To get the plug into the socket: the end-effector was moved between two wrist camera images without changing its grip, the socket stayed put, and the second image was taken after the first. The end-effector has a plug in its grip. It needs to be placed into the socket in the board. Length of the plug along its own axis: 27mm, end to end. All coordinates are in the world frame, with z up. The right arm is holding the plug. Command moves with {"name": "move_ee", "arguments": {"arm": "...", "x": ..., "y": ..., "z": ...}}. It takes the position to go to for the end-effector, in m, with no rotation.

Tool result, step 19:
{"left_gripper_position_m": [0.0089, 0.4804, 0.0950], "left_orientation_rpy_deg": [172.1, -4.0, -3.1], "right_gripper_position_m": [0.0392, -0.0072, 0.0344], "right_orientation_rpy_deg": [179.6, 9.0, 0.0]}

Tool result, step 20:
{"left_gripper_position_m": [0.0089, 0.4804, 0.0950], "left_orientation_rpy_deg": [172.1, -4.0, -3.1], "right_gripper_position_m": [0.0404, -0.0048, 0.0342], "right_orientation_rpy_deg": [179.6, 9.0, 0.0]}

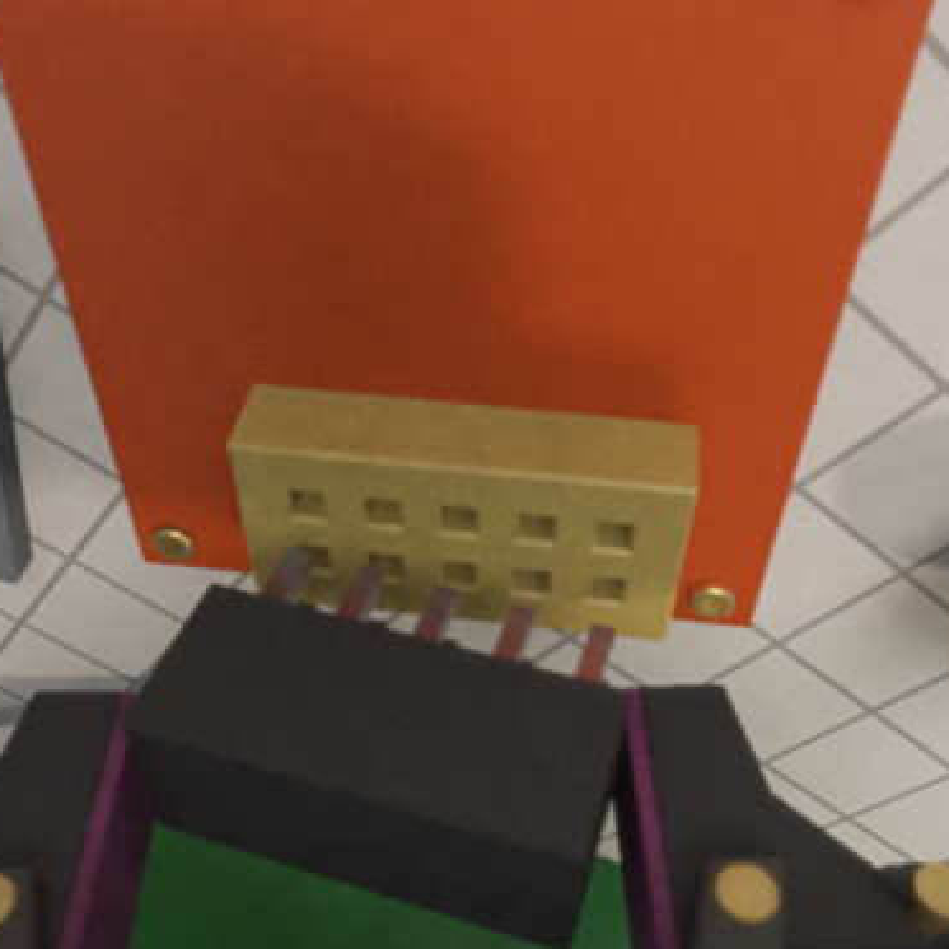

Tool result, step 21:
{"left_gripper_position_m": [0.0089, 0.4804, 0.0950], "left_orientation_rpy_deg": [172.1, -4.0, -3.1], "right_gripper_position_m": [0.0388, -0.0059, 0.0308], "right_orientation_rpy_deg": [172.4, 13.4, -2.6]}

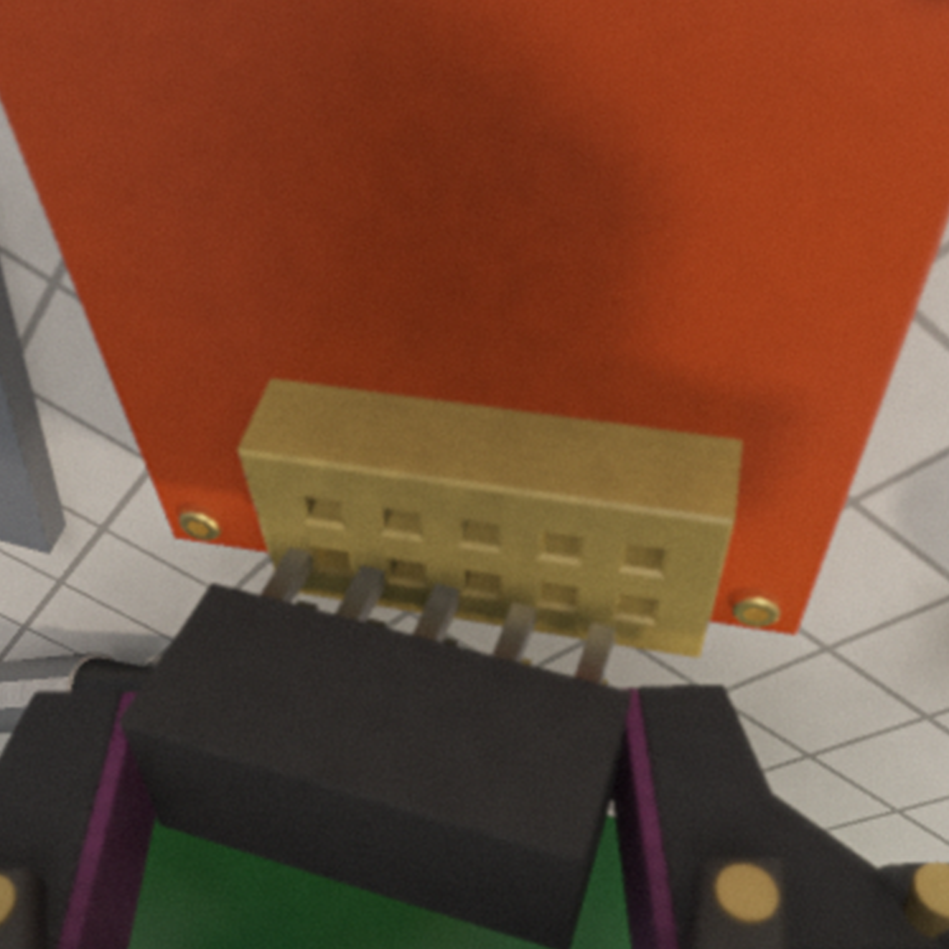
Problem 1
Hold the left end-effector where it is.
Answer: {"name": "move_ee", "arguments": {"arm": "left", "x": 0.0089, "y": 0.4804, "z": 0.0950}}
